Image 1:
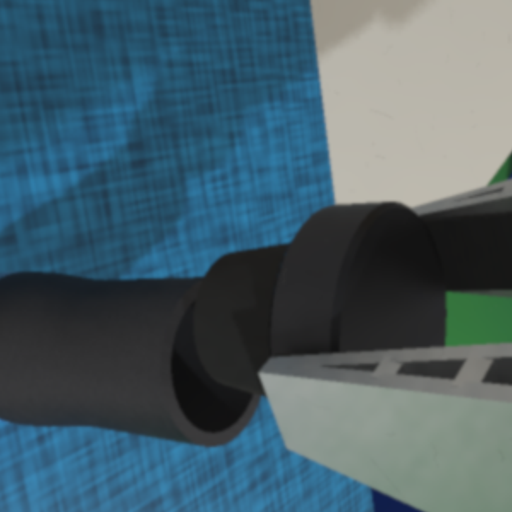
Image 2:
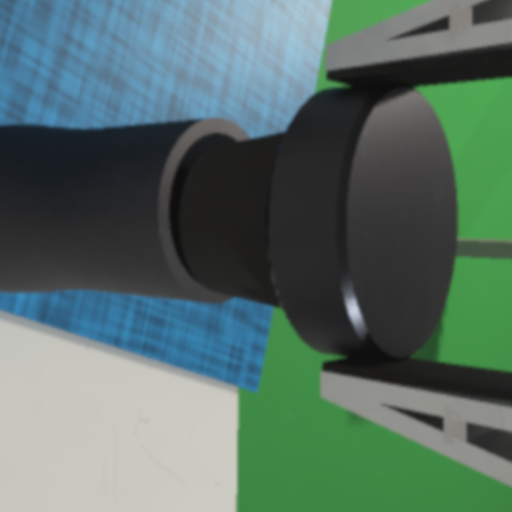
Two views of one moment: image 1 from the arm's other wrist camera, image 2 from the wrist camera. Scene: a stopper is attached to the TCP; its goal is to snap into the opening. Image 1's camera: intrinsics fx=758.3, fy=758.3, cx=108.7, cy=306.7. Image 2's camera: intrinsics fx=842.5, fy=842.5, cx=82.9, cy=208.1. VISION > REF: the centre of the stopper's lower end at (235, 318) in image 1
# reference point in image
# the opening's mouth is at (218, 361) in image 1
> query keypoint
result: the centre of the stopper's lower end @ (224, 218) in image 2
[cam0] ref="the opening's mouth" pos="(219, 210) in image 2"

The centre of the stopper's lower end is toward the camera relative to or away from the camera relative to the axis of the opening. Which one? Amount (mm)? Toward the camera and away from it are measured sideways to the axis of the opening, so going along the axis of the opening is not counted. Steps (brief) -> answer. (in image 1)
Image 1: leading end at (235, 318), opening at (218, 361)
Image 2: leading end at (224, 218), opening at (219, 210)
Let g be the gap along the axis, d the offset away from image 1's camera, and s the offset downward in image 1
s ≈ -9.0 mm
In image 1 it looks 2.8 mm out along the axis: 0.79 g + 0.61 d + 0.02 s = 2.8
In image 2 it looks 1.5 mm across the axis (down is positive): -0.81 d + 0.59 s = 1.5
Solving: g = 10.3 mm, d = -8.4 mm
Final answer: toward, 8.4 mm
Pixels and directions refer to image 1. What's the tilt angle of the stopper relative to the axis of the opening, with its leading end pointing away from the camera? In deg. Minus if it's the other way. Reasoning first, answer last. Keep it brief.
If it were straight, the stopper would be seen about 53° from end-on
It's seen about 55° from end-on
Its back end leans 55 - 53 = 2° away from the camera, so its leading end points toward the camera
Final answer: -2
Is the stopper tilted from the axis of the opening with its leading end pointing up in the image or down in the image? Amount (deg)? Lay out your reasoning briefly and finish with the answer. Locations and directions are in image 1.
Leading end at (235, 318)
30 mm back along its center line: (380, 328)
If it were straight, that would be at (378, 321)
The difference has a component of 6.4 px down in the image
At about 5.88 px/mm, that's 6.4 / 5.88 = 1.1 mm
Its back end leans asin(1.1 / 30) = 2° that way, so its leading end points up in the image
Final answer: up, 2 degrees
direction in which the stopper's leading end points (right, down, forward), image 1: [-0.71, -0.04, 0.70]
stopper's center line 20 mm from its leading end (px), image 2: (327, 220)
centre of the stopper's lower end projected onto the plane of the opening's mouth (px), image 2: (179, 218)
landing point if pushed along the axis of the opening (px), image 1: (195, 317)
